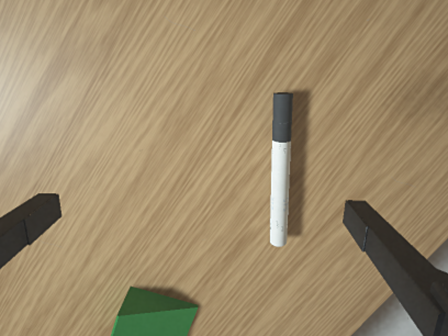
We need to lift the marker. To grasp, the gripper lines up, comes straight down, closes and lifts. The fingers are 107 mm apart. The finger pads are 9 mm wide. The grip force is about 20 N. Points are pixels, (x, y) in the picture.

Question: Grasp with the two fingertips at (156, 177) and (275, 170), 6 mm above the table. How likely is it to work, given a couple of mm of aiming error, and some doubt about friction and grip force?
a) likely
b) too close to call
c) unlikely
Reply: c
